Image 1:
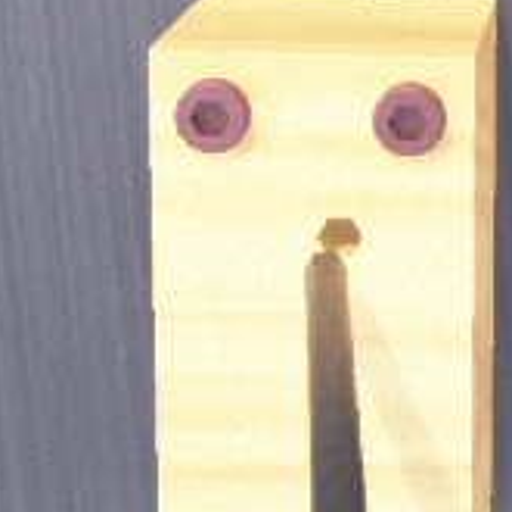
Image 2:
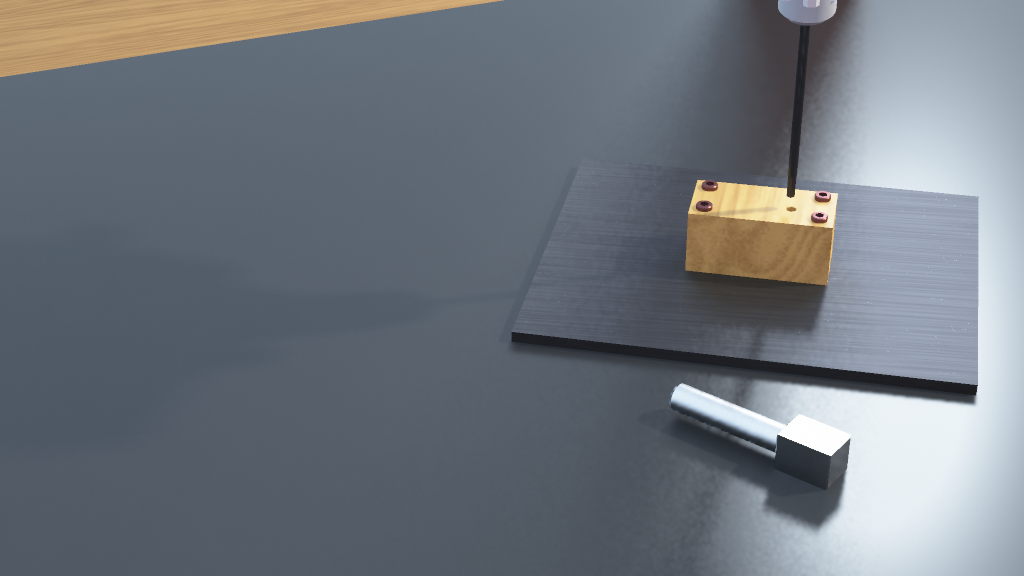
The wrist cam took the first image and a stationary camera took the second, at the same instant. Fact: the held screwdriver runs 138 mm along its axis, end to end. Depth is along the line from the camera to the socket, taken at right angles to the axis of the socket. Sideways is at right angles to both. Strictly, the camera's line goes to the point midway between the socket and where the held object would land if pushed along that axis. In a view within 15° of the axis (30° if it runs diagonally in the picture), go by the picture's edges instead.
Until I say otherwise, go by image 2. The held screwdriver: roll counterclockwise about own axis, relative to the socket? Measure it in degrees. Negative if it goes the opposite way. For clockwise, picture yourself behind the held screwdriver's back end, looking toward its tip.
3
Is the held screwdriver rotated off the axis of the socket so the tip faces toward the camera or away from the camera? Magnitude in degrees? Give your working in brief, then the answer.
If it were straight, the held screwdriver would be seen about 62° from end-on
It's seen about 52° from end-on
Its back end leans 62 - 52 = 10° toward the camera, so its tip points away from the camera
So: away, 10 deg
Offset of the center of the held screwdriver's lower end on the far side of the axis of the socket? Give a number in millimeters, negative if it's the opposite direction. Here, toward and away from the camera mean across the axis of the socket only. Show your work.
Image 2: tip at (790, 195), socket at (791, 209)
Image 1: tip at (325, 267), socket at (340, 239)
Let g be the gap along the axis, d the offset away from image 2's camera, and s the offset to the right in image 2
s ≈ -0.6 mm
In image 2 it looks 5.1 mm out along the axis: 0.88 g + 0.48 d = 5.1
In image 1 it looks -0.2 mm across the axis (right is positive): -0.9 d - 0.44 s = -0.2
Solving: g = 5.5 mm, d = 0.5 mm
So: 0.5
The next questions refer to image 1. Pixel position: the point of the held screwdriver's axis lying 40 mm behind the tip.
(336, 454)
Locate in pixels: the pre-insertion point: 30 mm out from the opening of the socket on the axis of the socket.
(281, 367)
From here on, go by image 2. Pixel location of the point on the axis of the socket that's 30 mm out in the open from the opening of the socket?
(796, 139)
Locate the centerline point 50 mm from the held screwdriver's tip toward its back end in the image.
(800, 87)
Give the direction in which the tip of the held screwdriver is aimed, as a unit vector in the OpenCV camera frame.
[0.03, 0.75, 0.66]
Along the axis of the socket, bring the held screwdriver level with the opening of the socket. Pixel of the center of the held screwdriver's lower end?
(789, 208)
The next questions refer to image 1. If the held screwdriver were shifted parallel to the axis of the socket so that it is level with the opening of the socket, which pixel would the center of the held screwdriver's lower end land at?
(334, 246)
